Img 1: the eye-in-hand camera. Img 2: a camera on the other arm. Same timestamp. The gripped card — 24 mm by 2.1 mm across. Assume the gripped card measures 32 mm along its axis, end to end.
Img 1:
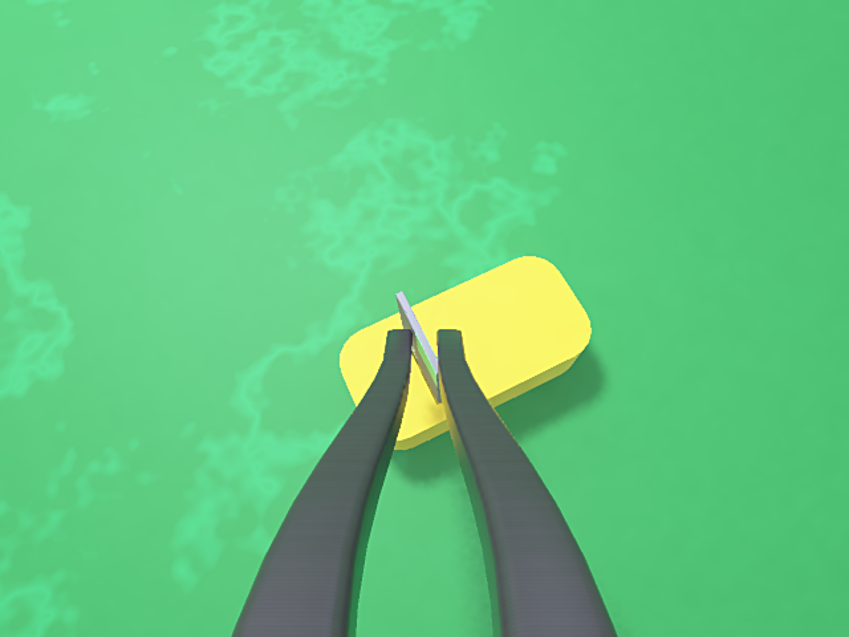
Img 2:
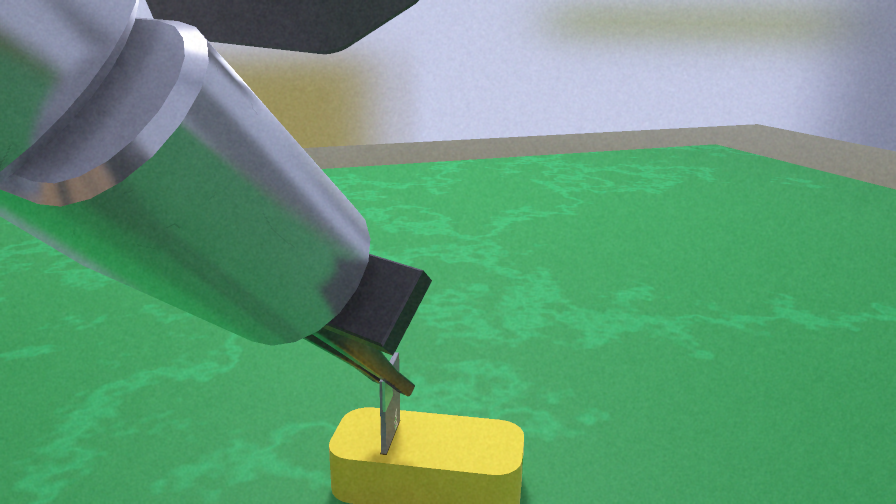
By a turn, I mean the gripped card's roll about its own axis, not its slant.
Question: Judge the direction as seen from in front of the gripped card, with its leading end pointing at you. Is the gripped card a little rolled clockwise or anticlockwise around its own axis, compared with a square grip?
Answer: Clockwise
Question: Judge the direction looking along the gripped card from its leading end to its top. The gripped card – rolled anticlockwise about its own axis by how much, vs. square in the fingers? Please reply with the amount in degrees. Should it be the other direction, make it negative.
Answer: -26
